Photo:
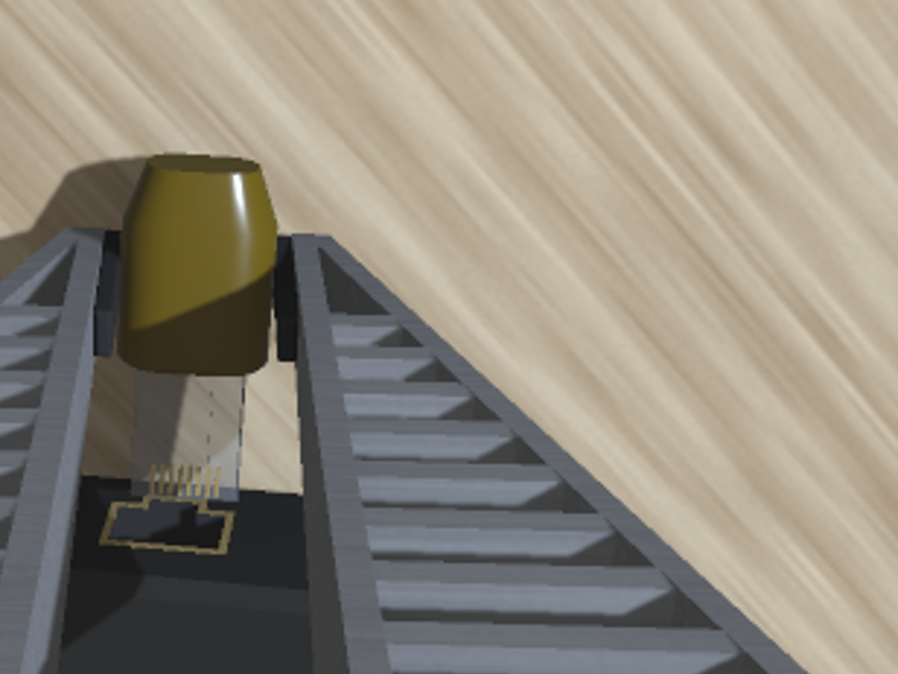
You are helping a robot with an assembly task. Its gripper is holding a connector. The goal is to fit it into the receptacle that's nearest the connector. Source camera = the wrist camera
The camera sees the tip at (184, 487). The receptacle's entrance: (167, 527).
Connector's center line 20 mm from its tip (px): (194, 314)
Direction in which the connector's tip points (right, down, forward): [-0.06, 0.95, 0.32]
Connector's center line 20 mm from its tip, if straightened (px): (188, 323)
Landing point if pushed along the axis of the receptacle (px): (183, 524)
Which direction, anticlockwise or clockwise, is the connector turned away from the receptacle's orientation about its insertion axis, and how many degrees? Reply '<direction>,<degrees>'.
anticlockwise,7
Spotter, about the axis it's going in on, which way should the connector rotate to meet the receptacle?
Clockwise
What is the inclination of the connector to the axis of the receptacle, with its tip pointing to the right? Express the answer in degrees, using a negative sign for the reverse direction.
-2
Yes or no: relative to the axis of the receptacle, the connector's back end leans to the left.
No
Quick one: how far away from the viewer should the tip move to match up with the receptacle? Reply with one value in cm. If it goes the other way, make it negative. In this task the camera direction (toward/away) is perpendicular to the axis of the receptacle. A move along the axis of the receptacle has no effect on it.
-0.08
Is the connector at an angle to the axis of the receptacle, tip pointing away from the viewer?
No
